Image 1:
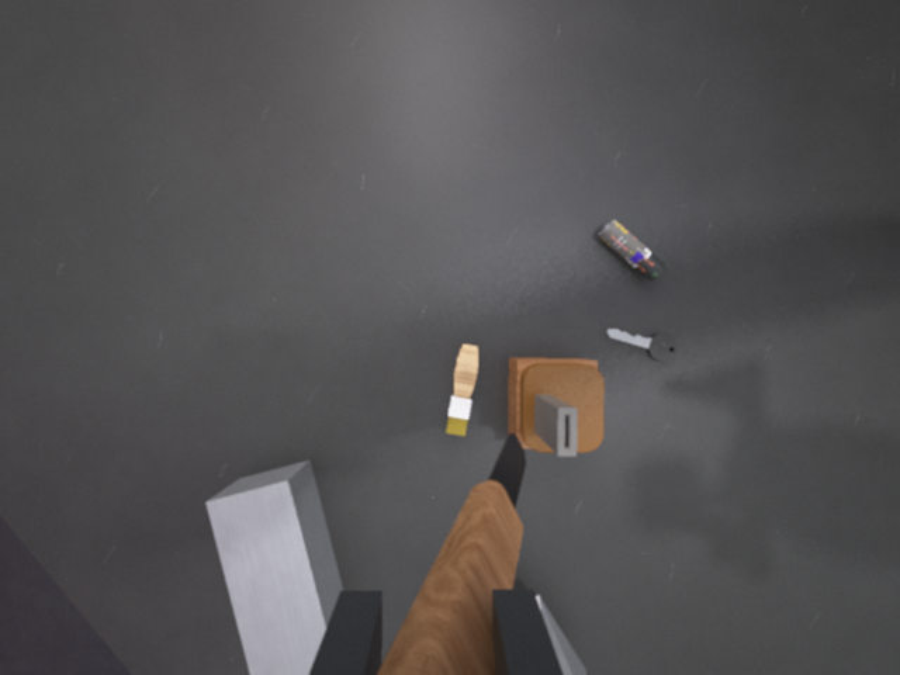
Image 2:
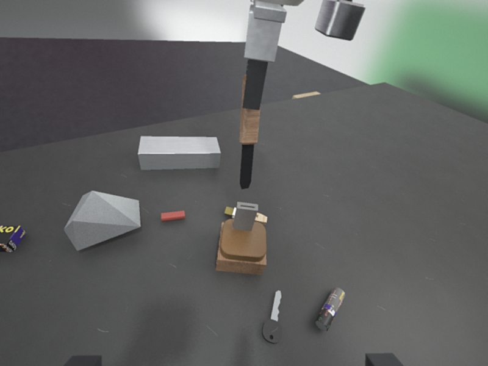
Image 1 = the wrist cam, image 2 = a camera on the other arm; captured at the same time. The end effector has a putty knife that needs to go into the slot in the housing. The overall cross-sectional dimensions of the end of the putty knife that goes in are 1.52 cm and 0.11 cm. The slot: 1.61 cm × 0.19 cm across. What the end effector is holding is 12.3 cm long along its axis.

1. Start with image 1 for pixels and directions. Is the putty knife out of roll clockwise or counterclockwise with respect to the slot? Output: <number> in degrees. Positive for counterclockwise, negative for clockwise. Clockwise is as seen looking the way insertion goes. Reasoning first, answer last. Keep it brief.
Across its tip, its midline runs from (514, 433) to (524, 451)
Matched to the slot, that would run from (519, 432) to (519, 452)
So it's rolled about 29° counterclockwise
So: +29
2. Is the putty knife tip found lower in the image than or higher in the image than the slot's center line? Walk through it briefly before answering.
Tip at (519, 442), slot at (567, 432)
Gap along the axis ≈ 3.1 mm
Pushed straight in, it lands at (517, 440)
Its miss has a component of 7.8 px toward the bottom of the picture
Scale that way ≈ 2.04 px/mm
Offset = 7.8 / 2.04 = 3.8 mm
So: lower
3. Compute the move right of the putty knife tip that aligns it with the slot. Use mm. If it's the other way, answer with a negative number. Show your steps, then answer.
Tip at (519, 442), slot at (567, 432)
Gap along the axis ≈ 3.1 mm
Pushed straight in, it lands at (517, 440)
Its miss has a component of 49.5 px left
Scale that way ≈ 2.03 px/mm
Offset = 49.5 / 2.03 = 24.4 mm
So: +24.4
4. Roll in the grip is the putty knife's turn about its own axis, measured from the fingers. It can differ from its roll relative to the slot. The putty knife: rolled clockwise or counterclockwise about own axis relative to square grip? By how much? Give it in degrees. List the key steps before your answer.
Across its tip, its midline runs from (514, 433) to (524, 451)
Square in the fingers, that would run from (519, 432) to (519, 451)
So it's rolled about 30° counterclockwise
So: counterclockwise, 30°
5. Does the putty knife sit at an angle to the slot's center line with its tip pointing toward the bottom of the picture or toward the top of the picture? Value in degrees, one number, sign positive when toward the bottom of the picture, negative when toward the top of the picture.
-5
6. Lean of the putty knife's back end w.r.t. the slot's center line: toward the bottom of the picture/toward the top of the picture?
down
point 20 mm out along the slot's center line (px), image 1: (585, 445)
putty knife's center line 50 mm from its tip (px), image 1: (500, 499)
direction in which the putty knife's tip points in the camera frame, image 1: [0.33, -0.08, 0.94]
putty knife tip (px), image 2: (244, 188)
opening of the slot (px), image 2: (247, 206)
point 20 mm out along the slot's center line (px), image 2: (250, 193)
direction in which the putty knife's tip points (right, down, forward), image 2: [-0.06, 0.93, 0.37]
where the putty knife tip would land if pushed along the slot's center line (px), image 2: (244, 190)
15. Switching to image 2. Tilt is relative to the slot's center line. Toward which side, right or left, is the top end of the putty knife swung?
left
